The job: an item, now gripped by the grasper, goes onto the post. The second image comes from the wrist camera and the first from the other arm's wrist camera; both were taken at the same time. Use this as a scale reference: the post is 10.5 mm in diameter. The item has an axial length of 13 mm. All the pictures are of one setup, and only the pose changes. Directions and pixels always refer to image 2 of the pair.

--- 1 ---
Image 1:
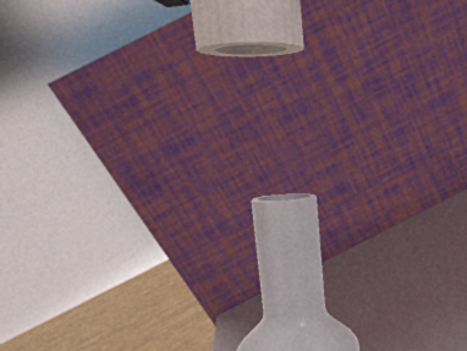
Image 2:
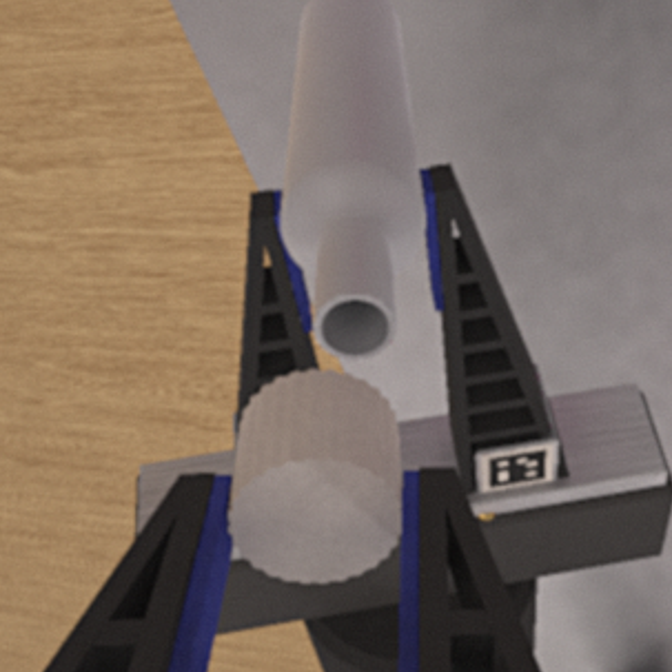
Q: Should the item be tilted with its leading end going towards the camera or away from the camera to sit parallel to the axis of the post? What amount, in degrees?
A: 0 degrees
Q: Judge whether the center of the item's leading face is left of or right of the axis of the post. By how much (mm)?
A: 4.0 mm left
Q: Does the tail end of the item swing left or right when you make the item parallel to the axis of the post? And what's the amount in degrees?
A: 0 degrees
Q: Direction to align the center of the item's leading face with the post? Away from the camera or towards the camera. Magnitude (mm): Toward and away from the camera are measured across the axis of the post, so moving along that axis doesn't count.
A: 2.9 mm away

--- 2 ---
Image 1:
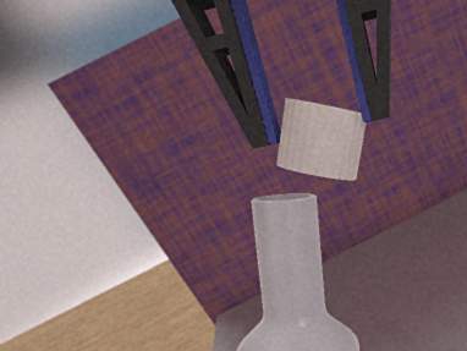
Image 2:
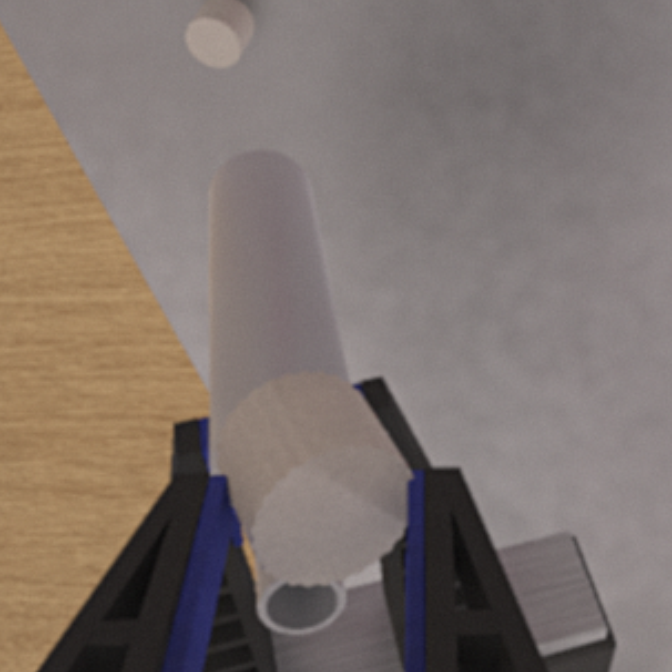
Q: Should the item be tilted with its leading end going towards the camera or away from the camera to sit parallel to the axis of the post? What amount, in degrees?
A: 1 degree towards
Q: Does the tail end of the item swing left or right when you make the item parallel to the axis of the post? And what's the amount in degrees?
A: 13 degrees left
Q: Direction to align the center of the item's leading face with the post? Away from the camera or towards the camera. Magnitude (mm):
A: 27.1 mm away

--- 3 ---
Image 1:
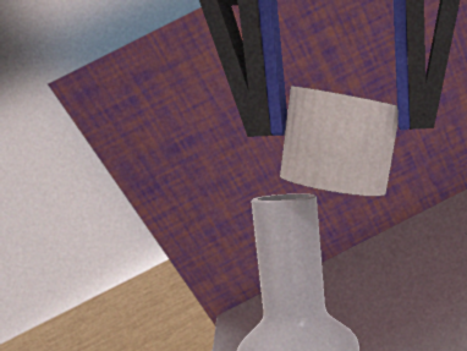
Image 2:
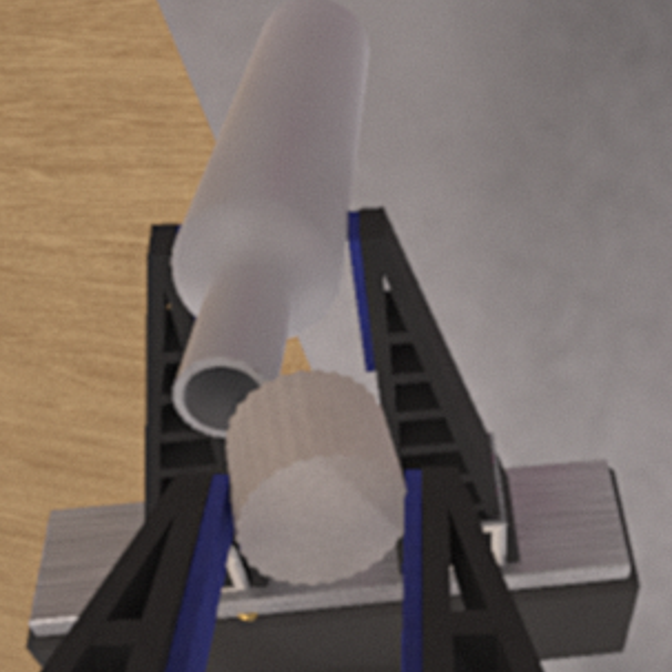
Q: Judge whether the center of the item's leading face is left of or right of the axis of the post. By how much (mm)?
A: 9.1 mm right
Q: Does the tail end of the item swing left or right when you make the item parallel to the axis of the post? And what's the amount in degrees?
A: 12 degrees left
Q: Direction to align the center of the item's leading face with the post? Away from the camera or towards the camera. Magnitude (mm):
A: 1.1 mm towards

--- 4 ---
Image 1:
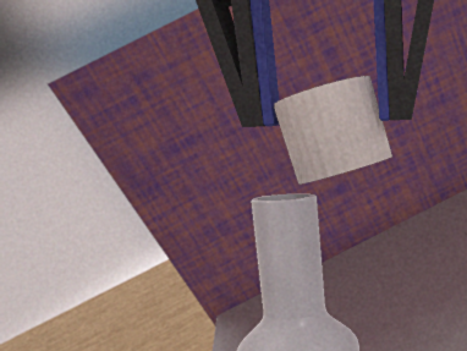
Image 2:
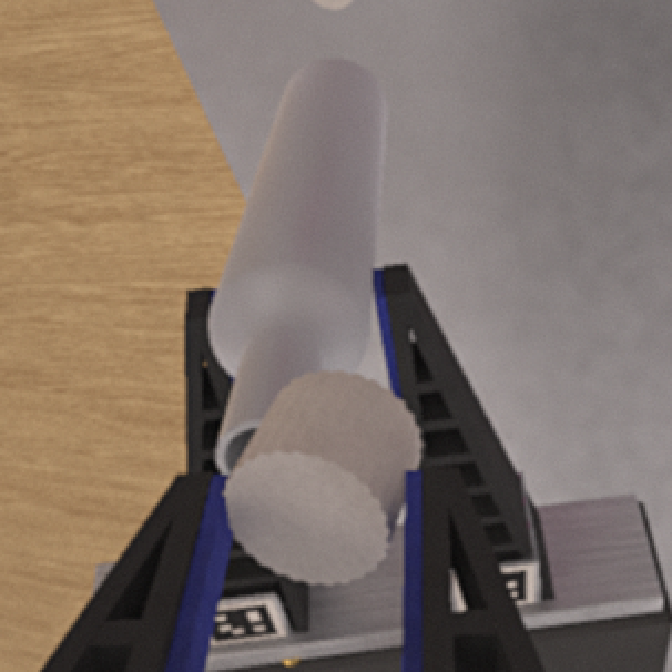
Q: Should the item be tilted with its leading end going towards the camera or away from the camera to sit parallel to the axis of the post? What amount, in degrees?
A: 3 degrees away
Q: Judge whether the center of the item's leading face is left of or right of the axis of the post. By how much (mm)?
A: 8.4 mm right
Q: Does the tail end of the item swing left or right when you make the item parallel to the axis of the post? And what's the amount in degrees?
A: 13 degrees right
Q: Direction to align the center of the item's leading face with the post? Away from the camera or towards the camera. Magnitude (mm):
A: 7.6 mm away
